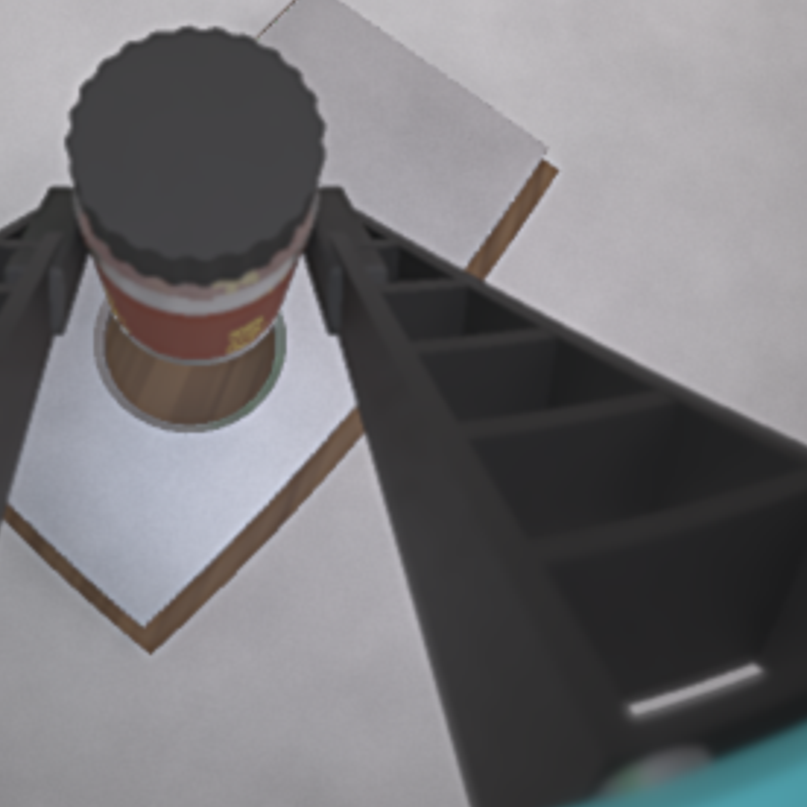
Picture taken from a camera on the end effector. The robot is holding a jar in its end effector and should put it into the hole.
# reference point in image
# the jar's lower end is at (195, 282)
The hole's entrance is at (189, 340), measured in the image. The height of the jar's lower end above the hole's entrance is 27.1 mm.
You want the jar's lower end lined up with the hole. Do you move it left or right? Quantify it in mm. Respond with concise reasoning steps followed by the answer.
Bottom at (195, 282), hole at (189, 340)
Gap along the axis ≈ 27.1 mm
Pushed straight in, it lands at (198, 312)
Its miss has a component of 8.4 px right
Scale that way ≈ 4.69 px/mm
Offset = 8.4 / 4.69 = 1.8 mm
Answer: 1.8 mm left
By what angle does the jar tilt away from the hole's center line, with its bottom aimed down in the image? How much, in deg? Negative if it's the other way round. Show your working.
Bottom at (195, 282)
50 mm back along its center line: (195, 183)
If it were straight, that would be at (189, 193)
The difference has a component of 10.6 px up in the image
At about 6.89 px/mm, that's 10.6 / 6.89 = 1.5 mm
Its tail end leans asin(1.5 / 50) = 2° that way, so its bottom points down in the image
Answer: +2
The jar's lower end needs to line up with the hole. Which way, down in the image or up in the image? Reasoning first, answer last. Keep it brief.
Bottom at (195, 282), hole at (189, 340)
Gap along the axis ≈ 27.1 mm
Pushed straight in, it lands at (198, 312)
Its miss has a component of 27.7 px up in the image
Scale that way ≈ 4.42 px/mm
Offset = 27.7 / 4.42 = 6.3 mm
Answer: Down
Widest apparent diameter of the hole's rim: 175 px
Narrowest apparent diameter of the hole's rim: 164 px
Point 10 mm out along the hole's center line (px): (188, 331)
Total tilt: 2°
